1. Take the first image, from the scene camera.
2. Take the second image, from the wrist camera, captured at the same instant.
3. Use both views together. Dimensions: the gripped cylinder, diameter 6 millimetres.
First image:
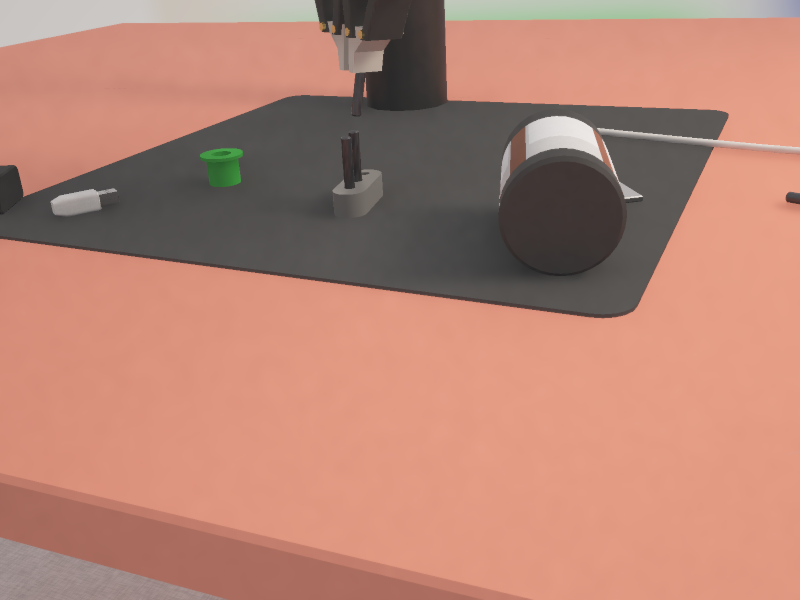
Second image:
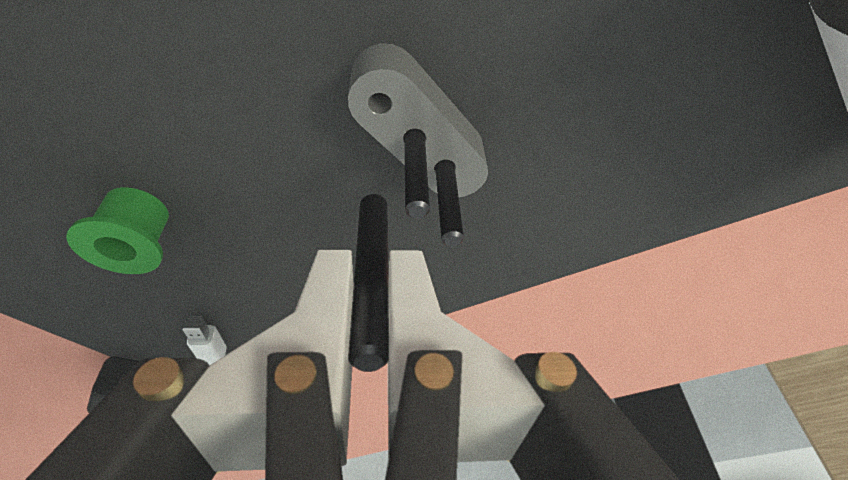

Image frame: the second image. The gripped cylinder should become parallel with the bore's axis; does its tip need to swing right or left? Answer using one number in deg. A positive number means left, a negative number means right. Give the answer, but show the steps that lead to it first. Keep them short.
Tip at (373, 203)
30 mm back along its center line: (370, 303)
If it were straight, that would be at (367, 324)
The difference has a component of 1.8 px right
At about 5.94 px/mm, that's 1.8 / 5.94 = 0.3 mm
Its rear end leans asin(0.3 / 30) = 1° that way, so its tip points left
Answer: -1
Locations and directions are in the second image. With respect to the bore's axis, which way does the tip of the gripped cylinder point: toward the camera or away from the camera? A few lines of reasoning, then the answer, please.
If it were straight, the gripped cylinder would be seen about 44° from end-on
It's seen about 33° from end-on
Its rear end leans 44 - 33 = 11° toward the camera, so its tip points away from the camera
Answer: away
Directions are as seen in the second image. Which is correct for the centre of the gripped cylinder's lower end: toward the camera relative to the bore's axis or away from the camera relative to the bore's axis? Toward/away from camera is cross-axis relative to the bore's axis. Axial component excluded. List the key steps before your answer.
The second image: tip at (373, 203), bore at (379, 104)
The first image: tip at (356, 116), bore at (364, 173)
Let g be the gap along the axis, d the offset away from the second image's camera, and s the offset to the right in the second image
s ≈ -0.3 mm
In the second image it looks 20.8 mm out along the axis: 0.53 g + 0.85 d = 20.8
In the first image it looks 33.5 mm out along the axis: 0.96 g - 0.12 d - 0.24 s = 33.5
Solving: g = 35.1 mm, d = 2.6 mm
Answer: away
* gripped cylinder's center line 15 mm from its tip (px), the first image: (358, 90)
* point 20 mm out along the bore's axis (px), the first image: (361, 140)
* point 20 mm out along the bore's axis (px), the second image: (377, 151)
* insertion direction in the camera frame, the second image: [-0.04, -0.76, 0.65]
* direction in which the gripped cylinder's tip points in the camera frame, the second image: [-0.07, -0.61, 0.79]
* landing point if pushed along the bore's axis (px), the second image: (378, 112)
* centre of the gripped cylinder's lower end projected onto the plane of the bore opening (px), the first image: (360, 174)
